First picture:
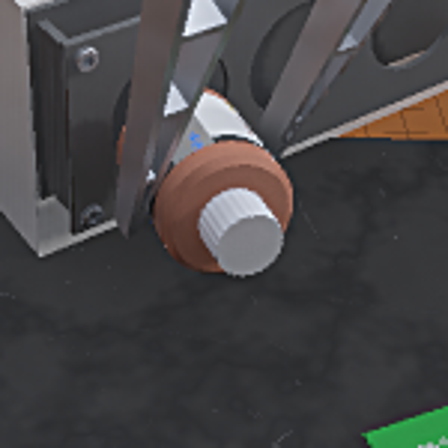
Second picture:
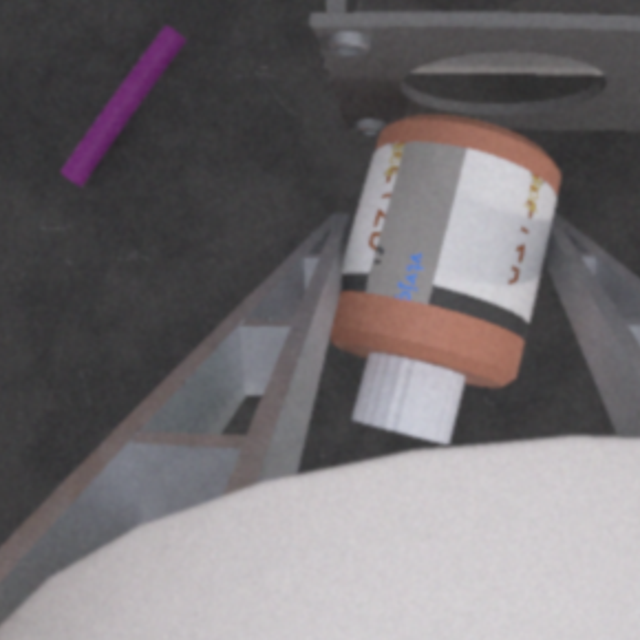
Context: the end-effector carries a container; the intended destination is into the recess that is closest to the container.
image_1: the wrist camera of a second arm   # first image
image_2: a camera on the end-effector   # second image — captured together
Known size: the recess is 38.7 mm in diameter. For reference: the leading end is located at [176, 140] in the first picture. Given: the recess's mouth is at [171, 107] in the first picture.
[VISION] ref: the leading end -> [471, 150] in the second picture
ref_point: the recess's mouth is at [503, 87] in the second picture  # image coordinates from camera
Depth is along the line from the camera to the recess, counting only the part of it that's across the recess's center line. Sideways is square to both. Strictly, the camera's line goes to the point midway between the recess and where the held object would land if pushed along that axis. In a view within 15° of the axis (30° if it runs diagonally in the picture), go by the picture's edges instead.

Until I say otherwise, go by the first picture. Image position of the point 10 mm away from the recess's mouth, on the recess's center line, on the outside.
[191, 125]
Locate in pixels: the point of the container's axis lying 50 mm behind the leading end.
[245, 239]
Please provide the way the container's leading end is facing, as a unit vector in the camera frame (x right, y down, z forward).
[-0.38, -0.42, 0.82]
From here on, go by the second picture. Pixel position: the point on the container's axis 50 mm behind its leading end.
[404, 415]
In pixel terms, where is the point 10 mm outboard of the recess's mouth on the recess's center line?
[504, 138]
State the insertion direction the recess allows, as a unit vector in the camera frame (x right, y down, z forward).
[0.00, -0.99, 0.14]
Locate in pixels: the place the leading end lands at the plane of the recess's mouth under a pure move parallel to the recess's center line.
[470, 88]
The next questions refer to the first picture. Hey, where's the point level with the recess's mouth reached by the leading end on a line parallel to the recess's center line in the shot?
[152, 118]
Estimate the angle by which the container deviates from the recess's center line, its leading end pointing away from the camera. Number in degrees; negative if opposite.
14
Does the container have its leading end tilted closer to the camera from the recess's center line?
no
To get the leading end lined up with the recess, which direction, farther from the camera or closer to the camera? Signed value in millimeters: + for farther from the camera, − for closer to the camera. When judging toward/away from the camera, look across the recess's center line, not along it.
2.6
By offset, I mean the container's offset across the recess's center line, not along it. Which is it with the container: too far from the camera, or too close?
Too close to the camera, 2.6 mm.
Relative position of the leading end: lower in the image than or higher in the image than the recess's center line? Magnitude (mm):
lower, 5.7 mm
